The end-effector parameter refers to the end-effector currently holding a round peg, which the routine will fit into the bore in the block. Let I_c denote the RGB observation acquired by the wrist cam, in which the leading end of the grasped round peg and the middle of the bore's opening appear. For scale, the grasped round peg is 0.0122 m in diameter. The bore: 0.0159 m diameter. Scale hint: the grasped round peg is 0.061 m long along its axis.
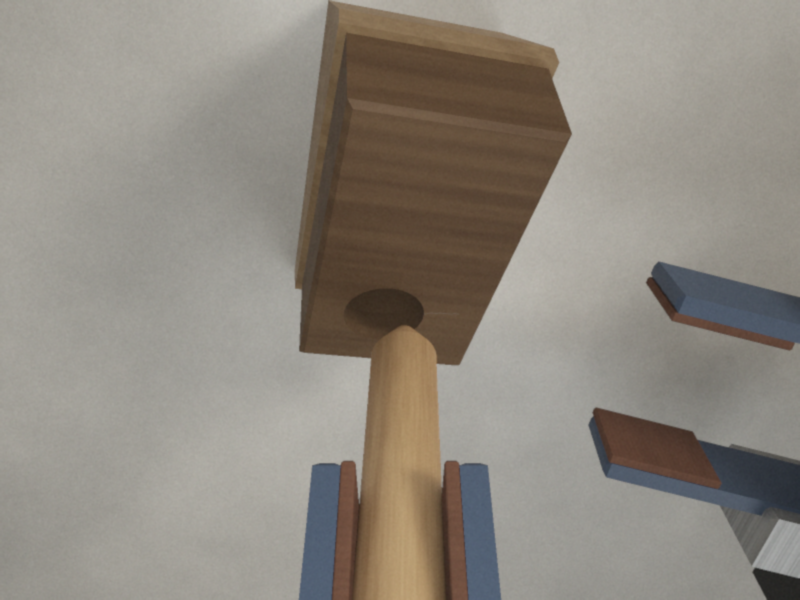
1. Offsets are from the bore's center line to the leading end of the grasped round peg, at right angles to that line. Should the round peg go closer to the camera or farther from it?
Closer

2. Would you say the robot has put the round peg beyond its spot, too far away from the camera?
Yes

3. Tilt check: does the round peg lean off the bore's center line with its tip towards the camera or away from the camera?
away

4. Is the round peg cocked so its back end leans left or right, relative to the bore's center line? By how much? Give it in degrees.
4 deg left

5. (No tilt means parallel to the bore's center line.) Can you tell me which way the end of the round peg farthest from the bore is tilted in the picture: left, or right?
Left

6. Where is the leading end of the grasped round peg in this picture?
(404, 333)

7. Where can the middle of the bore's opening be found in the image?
(383, 315)

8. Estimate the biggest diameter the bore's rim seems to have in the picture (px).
80

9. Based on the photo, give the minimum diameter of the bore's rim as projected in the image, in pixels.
51

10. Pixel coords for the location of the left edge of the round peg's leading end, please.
(393, 334)

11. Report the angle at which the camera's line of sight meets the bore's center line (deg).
51

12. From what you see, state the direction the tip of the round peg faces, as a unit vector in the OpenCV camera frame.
[0.02, -0.56, 0.83]

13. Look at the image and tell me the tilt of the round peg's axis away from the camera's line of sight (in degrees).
37

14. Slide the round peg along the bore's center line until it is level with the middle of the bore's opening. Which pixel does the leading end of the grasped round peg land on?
(402, 318)

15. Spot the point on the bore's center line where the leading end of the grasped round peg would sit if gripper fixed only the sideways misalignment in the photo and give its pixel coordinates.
(384, 331)
